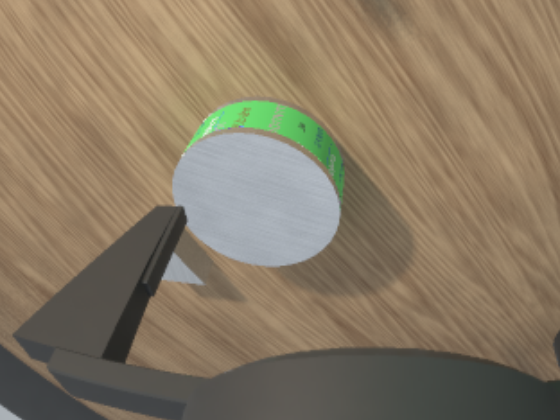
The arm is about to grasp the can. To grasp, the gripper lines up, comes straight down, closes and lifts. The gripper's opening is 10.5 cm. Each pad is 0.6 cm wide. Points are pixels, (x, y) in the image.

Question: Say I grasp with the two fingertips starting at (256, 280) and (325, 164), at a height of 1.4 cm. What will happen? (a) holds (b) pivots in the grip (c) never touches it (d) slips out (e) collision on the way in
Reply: e
